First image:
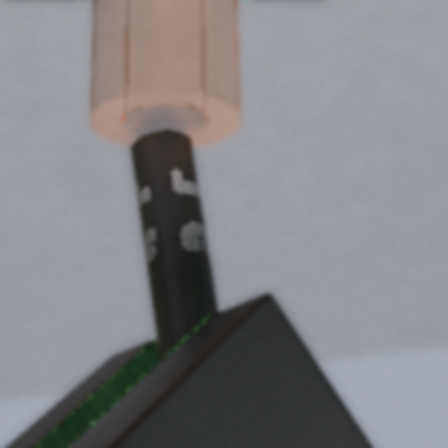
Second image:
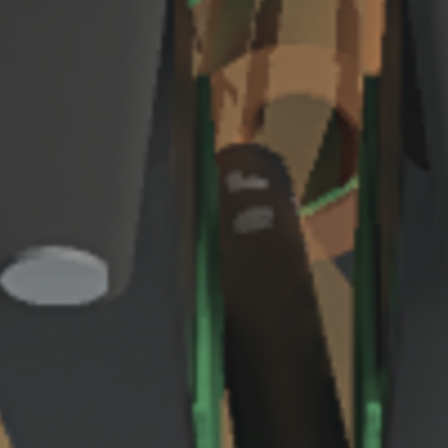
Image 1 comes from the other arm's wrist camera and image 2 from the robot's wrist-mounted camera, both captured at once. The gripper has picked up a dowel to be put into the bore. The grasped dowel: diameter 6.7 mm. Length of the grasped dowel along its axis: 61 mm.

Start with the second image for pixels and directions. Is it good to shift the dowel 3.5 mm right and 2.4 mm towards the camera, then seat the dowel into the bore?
Not yet. Tilt the dowel's tail end 7.6° left and 3.8° towards the camera, pivoting on its tip. Then make that move, and slide it straight in.
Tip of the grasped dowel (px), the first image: (160, 142)
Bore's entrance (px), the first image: (165, 122)
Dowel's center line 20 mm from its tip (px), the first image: (187, 323)
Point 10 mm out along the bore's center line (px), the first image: (165, 214)
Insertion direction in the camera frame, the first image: [0.00, -0.91, 0.42]
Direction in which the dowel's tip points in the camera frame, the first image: [-0.14, -0.87, 0.47]
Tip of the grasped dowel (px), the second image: (243, 185)
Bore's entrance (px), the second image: (297, 155)
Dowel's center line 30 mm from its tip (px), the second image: (283, 402)
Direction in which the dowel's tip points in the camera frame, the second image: [-0.09, -0.60, 0.80]
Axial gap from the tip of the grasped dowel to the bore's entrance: 0.5 mm
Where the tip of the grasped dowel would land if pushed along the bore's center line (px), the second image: (244, 182)
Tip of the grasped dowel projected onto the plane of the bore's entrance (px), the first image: (160, 137)
